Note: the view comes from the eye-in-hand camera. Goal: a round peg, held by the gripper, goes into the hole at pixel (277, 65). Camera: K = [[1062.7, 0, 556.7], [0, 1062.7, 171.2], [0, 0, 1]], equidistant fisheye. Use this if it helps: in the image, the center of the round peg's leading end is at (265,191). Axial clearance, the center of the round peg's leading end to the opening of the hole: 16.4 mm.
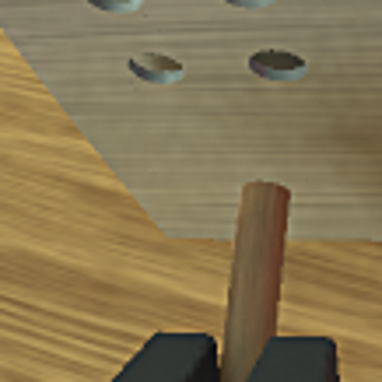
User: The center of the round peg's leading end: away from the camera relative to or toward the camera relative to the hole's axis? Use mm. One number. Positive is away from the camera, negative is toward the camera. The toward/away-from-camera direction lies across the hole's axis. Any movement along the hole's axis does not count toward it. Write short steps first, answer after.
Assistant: Tip at (265,191), hole at (277,65)
Gap along the axis ≈ 16.4 mm
Pushed straight in, it lands at (278,97)
Its miss has a component of 31.3 px away from the camera
Scale that way ≈ 3.22 px/mm
Offset = 31.3 / 3.22 = 9.7 mm
So: 9.7
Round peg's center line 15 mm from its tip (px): (255,285)
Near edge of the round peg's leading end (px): (267,181)
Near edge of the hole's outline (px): (279,50)
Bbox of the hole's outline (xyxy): [248, 49, 307, 81]
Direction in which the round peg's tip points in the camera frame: [0.00, -0.90, 0.43]
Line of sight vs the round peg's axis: 67°
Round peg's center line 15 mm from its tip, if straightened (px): (254,285)
